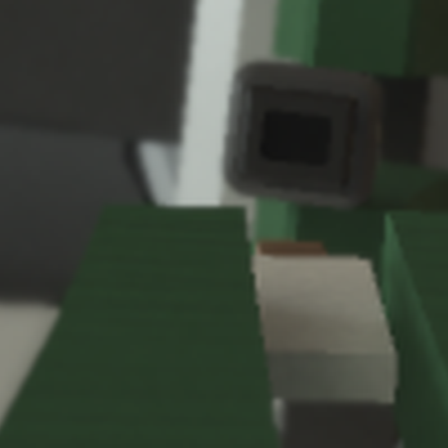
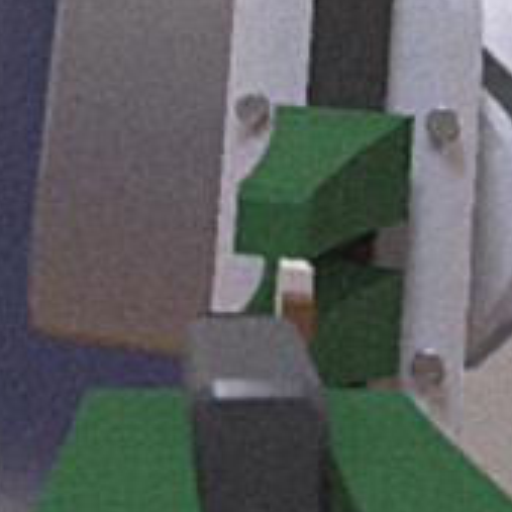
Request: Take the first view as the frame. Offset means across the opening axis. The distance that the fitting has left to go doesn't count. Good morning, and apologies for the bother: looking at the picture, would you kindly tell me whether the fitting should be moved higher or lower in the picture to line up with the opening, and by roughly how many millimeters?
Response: Higher, by 6.3 mm
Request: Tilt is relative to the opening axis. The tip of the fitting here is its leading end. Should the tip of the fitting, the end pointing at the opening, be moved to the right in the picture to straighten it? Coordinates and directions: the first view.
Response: Yes
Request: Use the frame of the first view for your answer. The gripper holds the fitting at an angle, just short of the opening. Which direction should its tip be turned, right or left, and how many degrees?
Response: Right, 6.1 degrees
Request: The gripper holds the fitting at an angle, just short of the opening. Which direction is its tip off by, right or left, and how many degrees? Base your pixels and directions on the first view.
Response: Left, 6.1 degrees
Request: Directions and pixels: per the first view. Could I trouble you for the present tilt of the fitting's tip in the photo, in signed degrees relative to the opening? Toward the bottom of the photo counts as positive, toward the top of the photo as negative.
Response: -4.8°
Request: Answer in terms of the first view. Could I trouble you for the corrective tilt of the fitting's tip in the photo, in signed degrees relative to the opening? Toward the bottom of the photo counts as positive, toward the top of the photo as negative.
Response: +4.8°
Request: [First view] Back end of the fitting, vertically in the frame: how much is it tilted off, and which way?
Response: 4.8°, down
